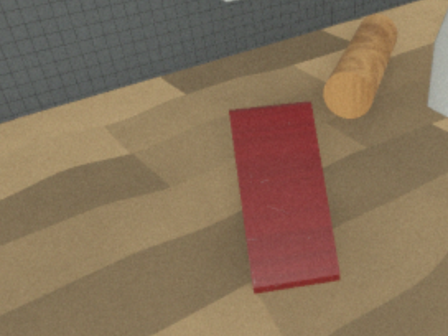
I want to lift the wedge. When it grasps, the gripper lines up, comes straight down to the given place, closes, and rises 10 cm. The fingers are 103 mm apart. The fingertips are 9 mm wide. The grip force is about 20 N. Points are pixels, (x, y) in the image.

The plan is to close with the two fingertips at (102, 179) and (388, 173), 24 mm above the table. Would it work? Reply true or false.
true
